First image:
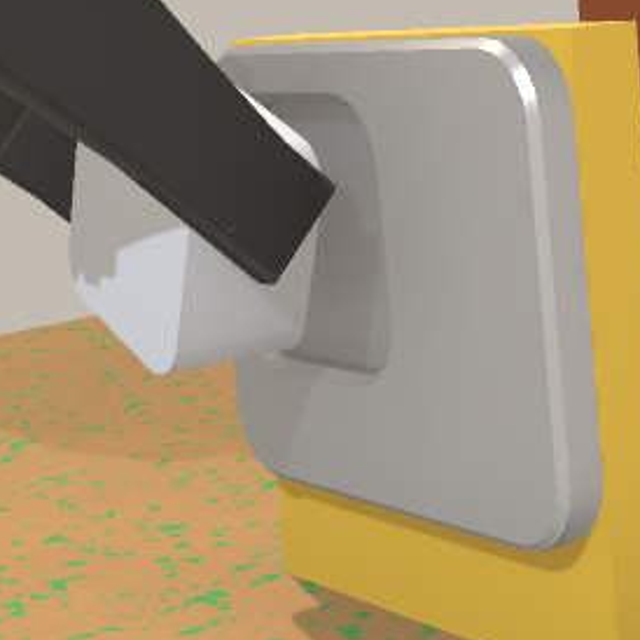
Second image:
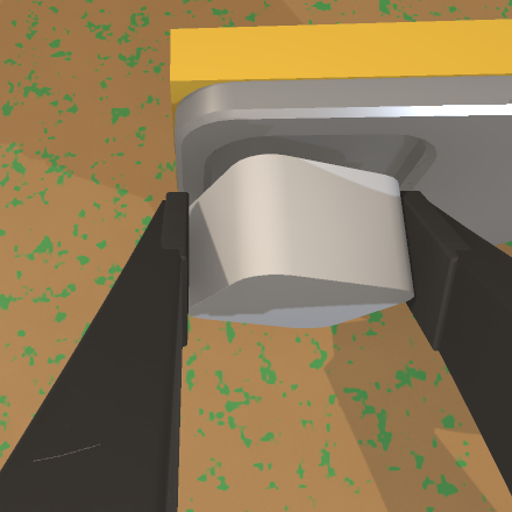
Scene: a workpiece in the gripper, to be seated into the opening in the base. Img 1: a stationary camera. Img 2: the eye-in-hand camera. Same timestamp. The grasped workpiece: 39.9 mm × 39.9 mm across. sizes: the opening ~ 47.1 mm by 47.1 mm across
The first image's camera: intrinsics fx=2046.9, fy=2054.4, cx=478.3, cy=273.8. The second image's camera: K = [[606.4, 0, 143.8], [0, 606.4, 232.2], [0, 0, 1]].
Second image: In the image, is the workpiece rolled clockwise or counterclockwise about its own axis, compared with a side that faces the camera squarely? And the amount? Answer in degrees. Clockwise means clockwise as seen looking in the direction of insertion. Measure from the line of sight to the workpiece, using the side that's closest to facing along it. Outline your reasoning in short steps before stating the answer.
Across its leading end, its midline runs from (208, 188) to (356, 213)
Square to the camera, that would run from (201, 207) to (374, 194)
So it's rolled about 32° clockwise
Answer: Clockwise, 32 degrees
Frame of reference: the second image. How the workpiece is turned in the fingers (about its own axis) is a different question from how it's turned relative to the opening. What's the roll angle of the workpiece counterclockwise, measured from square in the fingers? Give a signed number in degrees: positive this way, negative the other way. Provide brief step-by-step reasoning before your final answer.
Across its leading end, its midline runs from (208, 188) to (356, 213)
Square in the fingers, that would run from (200, 202) to (372, 200)
So it's rolled about 23° clockwise
Answer: -23
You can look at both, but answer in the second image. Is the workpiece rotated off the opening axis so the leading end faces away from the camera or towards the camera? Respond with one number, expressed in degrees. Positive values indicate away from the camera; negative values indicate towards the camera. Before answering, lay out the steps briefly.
If it were straight, the workpiece would be seen about 67° from end-on
It's seen about 66° from end-on
Its back end leans 67 - 66 = 1° towards the camera, so its leading end points away from the camera
Answer: 1
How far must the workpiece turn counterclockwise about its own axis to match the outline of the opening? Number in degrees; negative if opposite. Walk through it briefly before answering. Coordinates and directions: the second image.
Across its leading end, its midline runs from (208, 188) to (356, 213)
Matched to the opening, that would run from (200, 202) to (372, 200)
So it's rolled about 23° clockwise
Answer: 23
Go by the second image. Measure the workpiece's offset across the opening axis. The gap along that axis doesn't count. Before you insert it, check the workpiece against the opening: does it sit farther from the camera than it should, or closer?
Closer
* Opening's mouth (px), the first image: (304, 237)
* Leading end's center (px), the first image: (254, 213)
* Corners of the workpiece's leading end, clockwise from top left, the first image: (210, 65), (328, 158), (299, 365), (189, 261)
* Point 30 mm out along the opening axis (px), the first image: (151, 264)
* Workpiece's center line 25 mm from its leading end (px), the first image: (127, 233)
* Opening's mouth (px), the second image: (307, 187)
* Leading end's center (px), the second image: (285, 201)
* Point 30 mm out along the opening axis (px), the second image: (316, 306)
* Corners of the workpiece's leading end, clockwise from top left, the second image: (176, 218), (250, 148), (414, 180), (310, 239)
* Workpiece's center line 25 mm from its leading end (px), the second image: (292, 304)
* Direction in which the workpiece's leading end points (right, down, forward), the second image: [0.02, -0.93, 0.36]
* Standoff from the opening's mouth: 5.9 mm
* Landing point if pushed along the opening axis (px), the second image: (284, 178)
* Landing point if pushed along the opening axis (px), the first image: (283, 208)
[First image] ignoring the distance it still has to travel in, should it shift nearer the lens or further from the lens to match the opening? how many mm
nearer the lens, 5.6 mm
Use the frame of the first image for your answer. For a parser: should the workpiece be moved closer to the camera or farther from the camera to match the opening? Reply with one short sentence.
It should be moved closer to the camera.
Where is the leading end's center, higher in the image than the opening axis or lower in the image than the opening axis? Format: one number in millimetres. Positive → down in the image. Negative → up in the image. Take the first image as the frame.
-5.7
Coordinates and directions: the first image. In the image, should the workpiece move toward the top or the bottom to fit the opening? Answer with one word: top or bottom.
bottom
